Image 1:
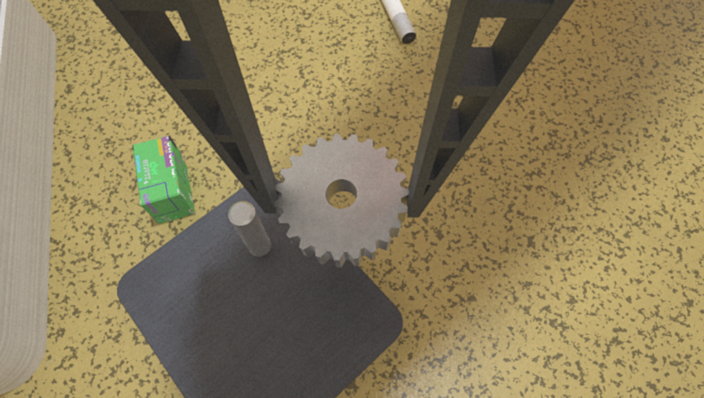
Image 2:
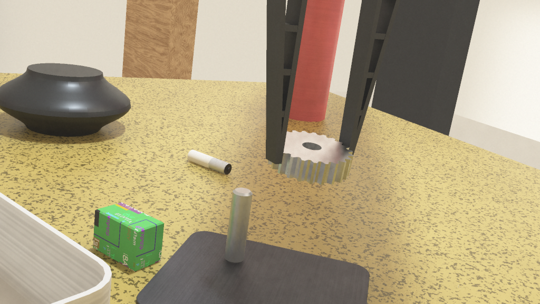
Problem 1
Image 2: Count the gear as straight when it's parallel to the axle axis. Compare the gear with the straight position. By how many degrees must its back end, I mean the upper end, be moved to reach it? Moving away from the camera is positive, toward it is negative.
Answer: +6°
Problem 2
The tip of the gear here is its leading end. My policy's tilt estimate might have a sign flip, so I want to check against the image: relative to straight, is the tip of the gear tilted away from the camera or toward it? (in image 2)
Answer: The tip is tilted away from the camera.
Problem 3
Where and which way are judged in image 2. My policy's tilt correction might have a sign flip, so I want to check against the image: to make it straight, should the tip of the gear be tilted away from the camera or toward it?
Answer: The tip should be tilted toward the camera.
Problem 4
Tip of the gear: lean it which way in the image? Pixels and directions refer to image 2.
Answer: Right
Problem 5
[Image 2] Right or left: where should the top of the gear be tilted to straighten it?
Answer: left
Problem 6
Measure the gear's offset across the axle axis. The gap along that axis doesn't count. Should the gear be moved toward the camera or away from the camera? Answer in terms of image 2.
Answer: toward the camera
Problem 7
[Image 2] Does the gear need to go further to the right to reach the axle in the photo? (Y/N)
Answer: N
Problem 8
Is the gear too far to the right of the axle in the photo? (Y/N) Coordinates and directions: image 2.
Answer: Y
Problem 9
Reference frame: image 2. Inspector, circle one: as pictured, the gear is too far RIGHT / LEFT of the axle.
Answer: Right
